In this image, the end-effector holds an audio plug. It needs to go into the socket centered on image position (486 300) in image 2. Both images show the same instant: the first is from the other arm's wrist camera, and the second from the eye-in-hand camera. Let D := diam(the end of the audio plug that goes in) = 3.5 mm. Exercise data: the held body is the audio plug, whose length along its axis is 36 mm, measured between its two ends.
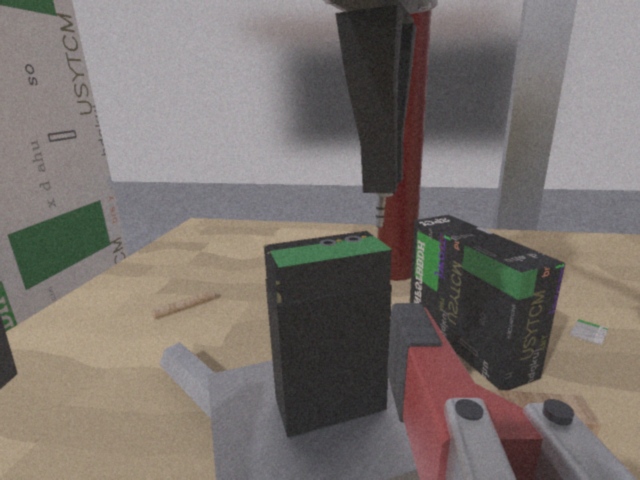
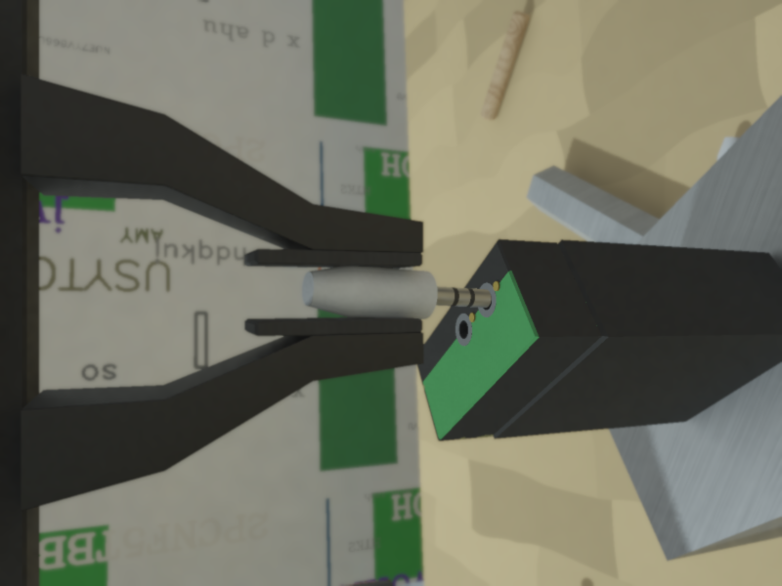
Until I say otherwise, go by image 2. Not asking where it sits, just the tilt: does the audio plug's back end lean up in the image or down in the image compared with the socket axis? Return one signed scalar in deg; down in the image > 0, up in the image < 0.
-2

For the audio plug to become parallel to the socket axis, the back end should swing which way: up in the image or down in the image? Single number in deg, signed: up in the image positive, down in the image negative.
-2

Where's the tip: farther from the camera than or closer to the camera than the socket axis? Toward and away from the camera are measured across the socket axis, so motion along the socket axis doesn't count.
closer

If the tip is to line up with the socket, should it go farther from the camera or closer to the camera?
farther

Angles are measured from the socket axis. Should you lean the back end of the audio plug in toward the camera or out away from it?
away

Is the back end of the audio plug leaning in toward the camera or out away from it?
toward
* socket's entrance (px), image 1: (353, 239)
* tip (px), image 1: (378, 226)
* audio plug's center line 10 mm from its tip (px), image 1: (380, 203)
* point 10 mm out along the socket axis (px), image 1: (353, 216)
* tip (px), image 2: (487, 298)
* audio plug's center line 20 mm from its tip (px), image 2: (395, 293)
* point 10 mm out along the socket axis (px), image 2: (444, 299)
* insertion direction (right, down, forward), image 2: [0.92, 0.02, 0.39]
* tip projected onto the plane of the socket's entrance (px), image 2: (516, 299)
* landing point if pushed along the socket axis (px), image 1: (378, 240)
